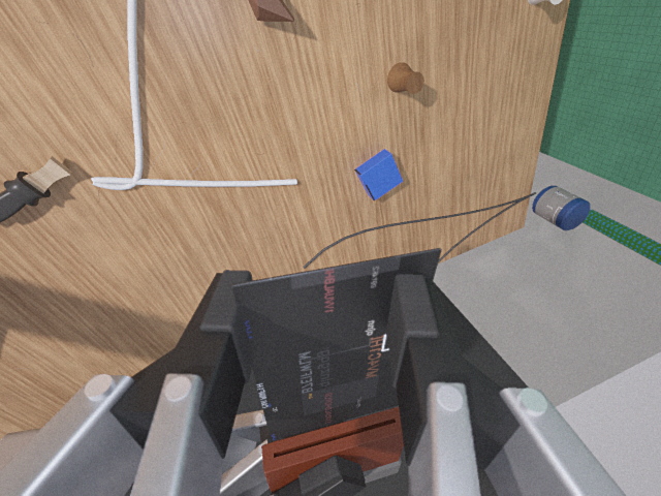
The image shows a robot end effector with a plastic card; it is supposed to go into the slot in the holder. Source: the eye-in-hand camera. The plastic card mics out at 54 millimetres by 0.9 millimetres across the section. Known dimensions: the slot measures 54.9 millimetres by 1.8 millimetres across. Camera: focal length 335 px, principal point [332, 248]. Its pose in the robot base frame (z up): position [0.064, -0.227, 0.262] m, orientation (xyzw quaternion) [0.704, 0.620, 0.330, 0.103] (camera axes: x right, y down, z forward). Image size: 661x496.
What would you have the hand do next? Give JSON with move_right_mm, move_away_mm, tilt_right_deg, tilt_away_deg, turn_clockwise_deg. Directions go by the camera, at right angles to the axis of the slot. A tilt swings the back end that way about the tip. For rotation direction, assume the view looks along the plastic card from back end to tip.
{"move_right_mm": 0.2, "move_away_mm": -0.4, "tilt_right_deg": 0, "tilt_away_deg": 0, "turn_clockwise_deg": 0}

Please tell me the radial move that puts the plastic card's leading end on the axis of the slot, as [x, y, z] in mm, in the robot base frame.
[0.0, 0.0, 0.4]

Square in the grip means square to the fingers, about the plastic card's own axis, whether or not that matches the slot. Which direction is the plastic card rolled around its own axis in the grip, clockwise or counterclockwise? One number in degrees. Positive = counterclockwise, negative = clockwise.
17

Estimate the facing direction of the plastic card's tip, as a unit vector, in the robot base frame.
[1.00, -0.01, -0.05]

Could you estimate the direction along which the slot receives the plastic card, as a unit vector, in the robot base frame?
[1.00, 0.00, -0.05]

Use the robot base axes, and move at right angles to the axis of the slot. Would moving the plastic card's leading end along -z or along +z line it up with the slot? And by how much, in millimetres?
+z, 0.4 mm

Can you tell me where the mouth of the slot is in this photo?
[336, 437]

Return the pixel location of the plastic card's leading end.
[336, 421]

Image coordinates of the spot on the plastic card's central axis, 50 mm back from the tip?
[339, 350]

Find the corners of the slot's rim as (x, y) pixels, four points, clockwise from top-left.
[274, 452], [393, 418], [394, 422], [275, 457]

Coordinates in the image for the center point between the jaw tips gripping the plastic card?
[323, 302]

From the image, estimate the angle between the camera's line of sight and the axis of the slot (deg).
22°

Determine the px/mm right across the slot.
2.3

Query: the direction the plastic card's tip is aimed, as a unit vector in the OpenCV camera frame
[-0.01, 0.78, 0.63]

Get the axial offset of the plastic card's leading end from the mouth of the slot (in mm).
14.1 mm

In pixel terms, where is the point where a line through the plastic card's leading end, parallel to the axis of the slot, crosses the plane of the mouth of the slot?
[336, 436]

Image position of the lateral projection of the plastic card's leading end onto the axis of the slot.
[337, 422]

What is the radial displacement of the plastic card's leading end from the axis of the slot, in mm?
0.4 mm
